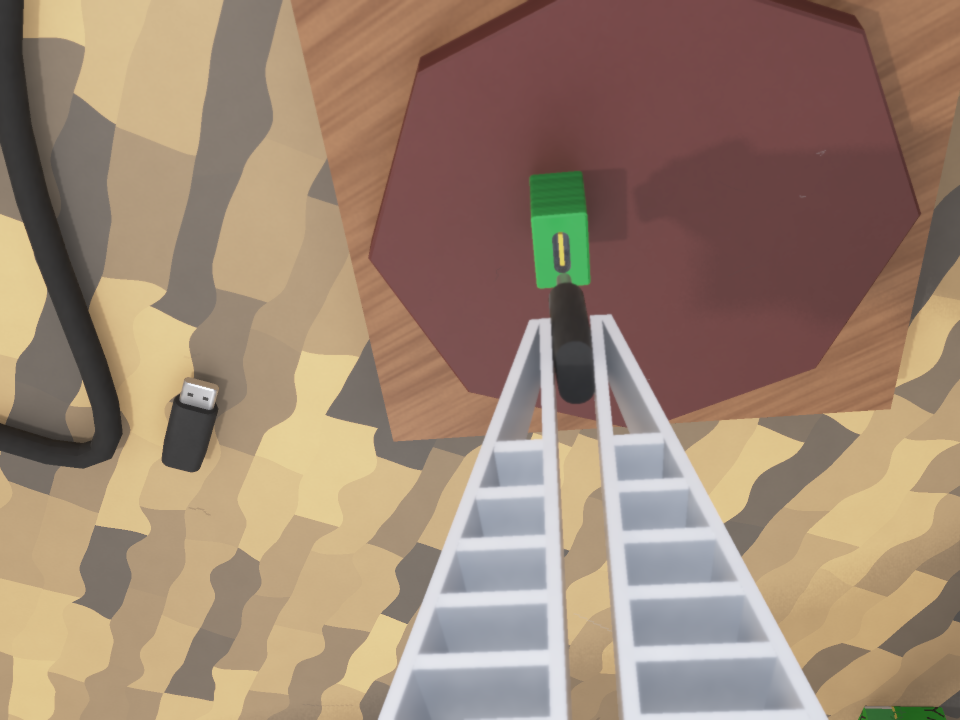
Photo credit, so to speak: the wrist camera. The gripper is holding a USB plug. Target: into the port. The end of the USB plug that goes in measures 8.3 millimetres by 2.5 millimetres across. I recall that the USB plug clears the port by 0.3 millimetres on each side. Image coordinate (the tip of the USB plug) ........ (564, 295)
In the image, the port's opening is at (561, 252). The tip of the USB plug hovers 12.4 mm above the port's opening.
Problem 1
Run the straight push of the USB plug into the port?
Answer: No. Tilt the USB plug's rear end 15° away from the camera, pivoting on its leading end. Then guide it straight in.

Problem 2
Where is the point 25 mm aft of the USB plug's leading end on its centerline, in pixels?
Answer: (574, 361)

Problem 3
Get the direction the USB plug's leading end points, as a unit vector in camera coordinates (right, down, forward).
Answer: [0.02, -0.43, 0.90]

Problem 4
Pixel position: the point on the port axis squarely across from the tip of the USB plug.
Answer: (564, 295)
